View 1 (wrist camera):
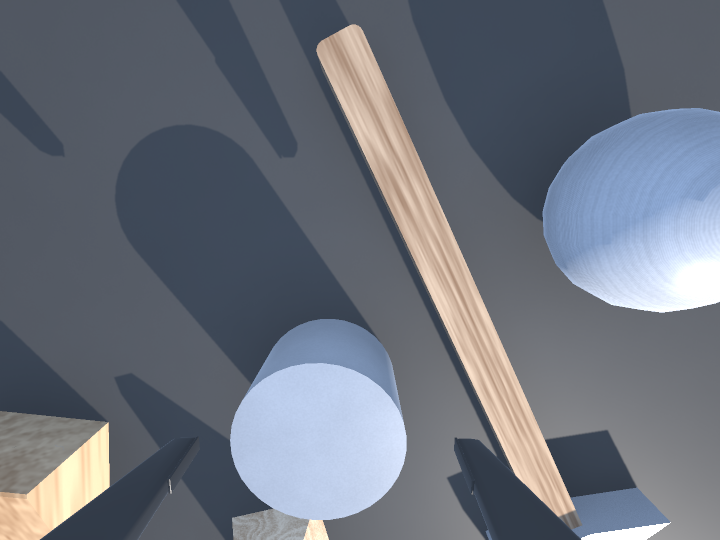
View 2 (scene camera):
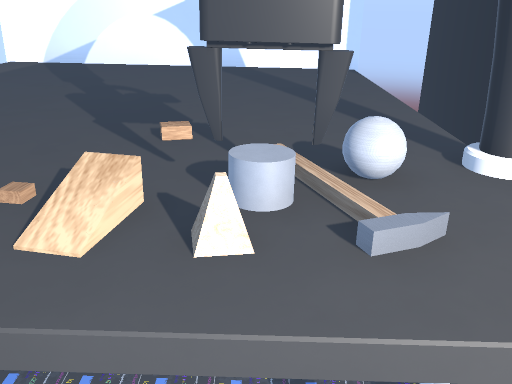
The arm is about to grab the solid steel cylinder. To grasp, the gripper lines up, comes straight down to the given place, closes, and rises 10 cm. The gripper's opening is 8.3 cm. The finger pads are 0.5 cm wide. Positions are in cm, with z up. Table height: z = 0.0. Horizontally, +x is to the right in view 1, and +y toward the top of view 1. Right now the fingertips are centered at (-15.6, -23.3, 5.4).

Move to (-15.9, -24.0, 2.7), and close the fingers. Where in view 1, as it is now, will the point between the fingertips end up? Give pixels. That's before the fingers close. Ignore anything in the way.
(325, 412)

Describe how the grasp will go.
It's held firmly, and lifts cleanly.
